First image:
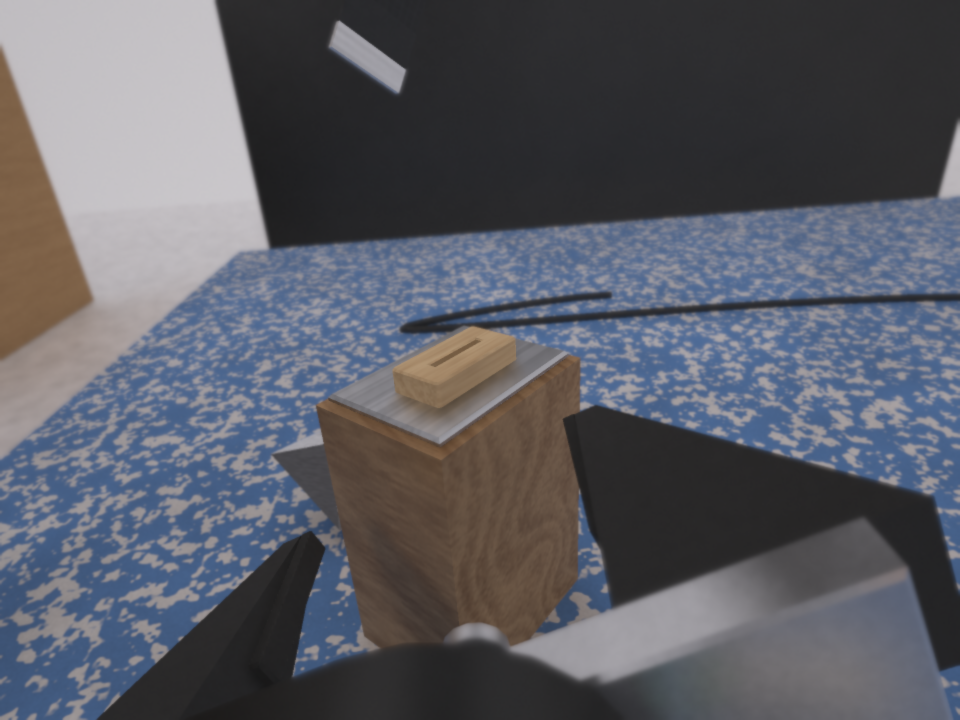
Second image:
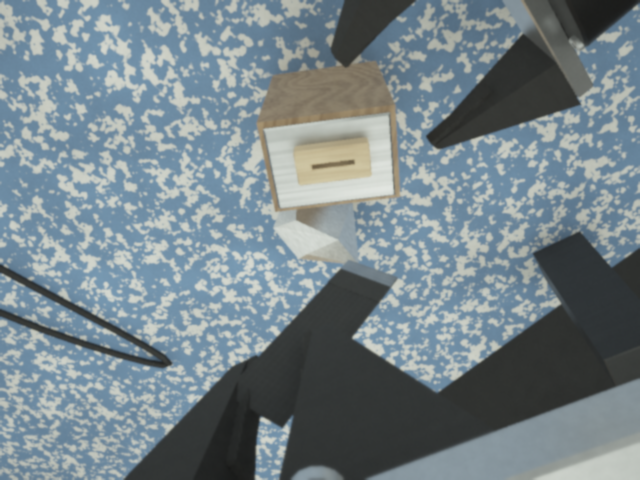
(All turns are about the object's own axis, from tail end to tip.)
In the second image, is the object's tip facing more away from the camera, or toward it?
Away
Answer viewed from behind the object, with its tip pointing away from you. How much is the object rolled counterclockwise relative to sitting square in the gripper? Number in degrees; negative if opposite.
-32
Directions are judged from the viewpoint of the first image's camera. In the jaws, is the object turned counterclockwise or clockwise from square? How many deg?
Counterclockwise, 32 degrees
